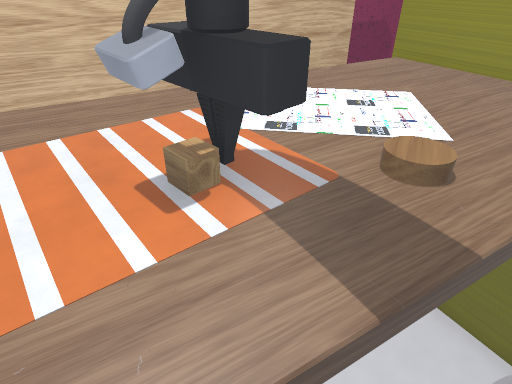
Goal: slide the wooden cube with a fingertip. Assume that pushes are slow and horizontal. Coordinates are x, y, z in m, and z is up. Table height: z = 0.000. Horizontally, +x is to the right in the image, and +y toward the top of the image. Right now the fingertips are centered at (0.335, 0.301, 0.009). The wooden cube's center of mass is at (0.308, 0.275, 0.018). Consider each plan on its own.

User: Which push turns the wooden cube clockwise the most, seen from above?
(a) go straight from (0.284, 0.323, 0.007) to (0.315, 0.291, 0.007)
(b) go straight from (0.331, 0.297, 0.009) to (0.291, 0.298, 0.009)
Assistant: (a)

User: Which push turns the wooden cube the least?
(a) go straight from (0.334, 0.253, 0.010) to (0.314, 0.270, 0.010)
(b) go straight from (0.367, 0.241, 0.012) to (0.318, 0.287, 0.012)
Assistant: (a)

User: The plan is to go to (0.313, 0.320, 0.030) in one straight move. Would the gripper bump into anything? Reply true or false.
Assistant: false
